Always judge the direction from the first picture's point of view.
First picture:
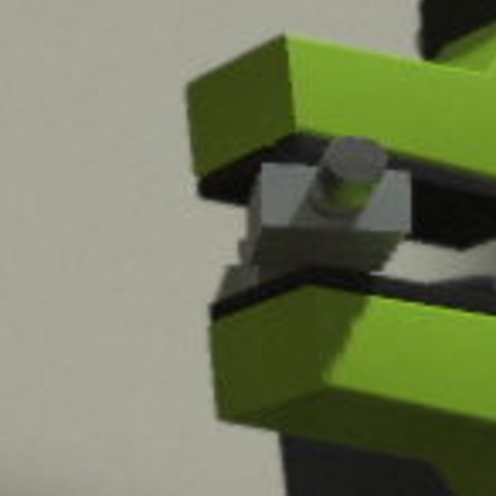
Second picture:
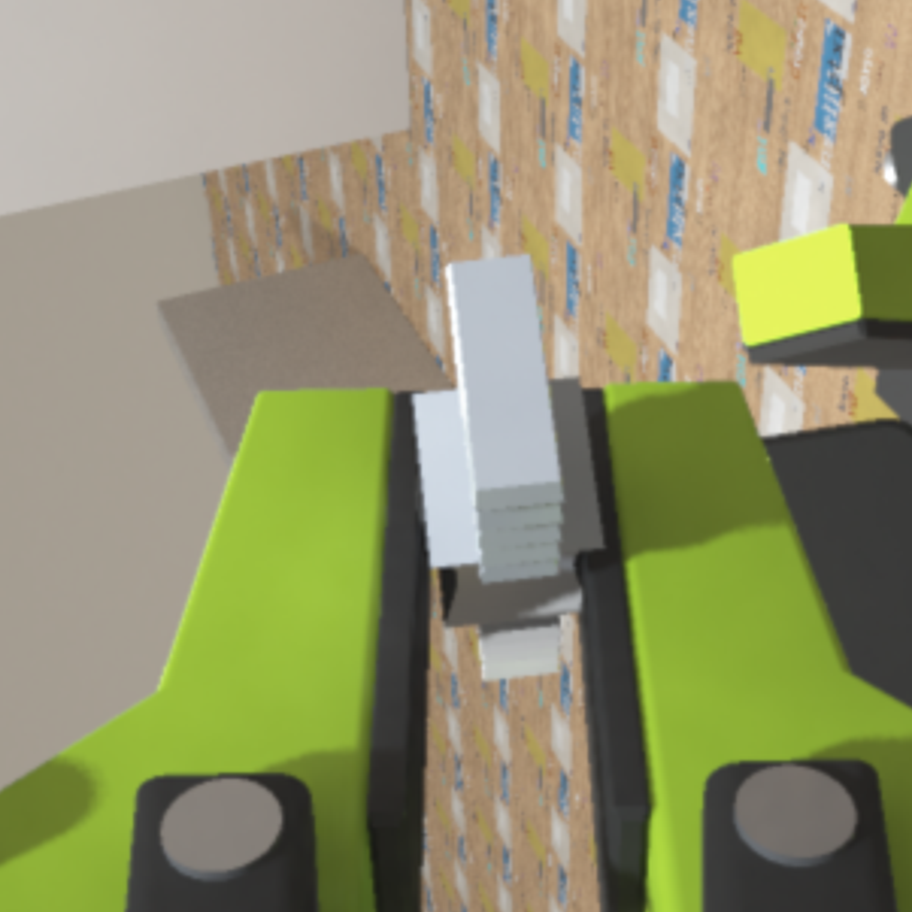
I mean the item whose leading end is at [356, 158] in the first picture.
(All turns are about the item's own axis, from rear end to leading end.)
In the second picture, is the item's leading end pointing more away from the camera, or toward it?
away
